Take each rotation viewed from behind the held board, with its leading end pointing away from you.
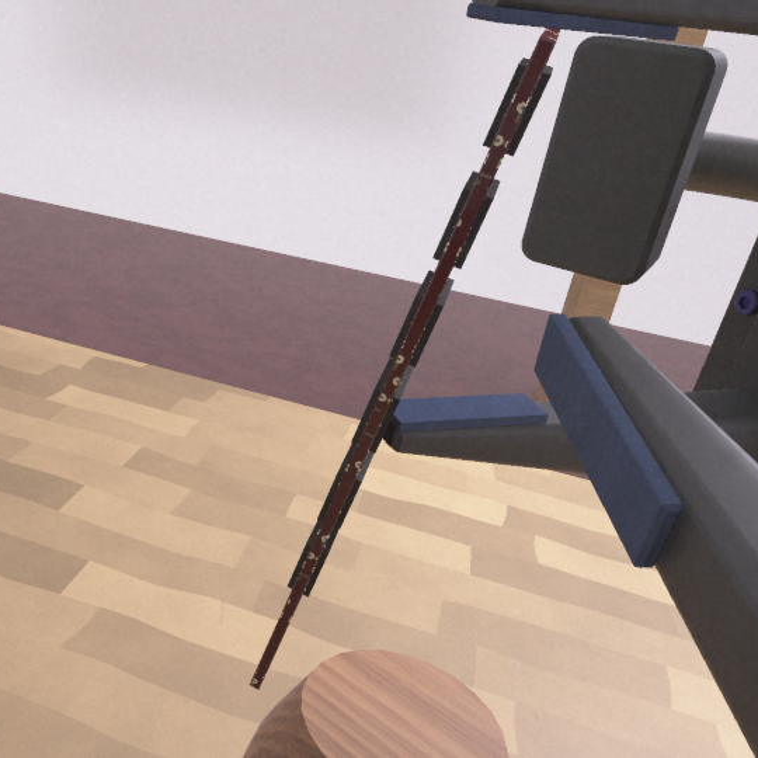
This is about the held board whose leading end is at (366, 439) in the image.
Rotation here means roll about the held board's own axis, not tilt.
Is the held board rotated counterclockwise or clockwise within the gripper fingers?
counterclockwise
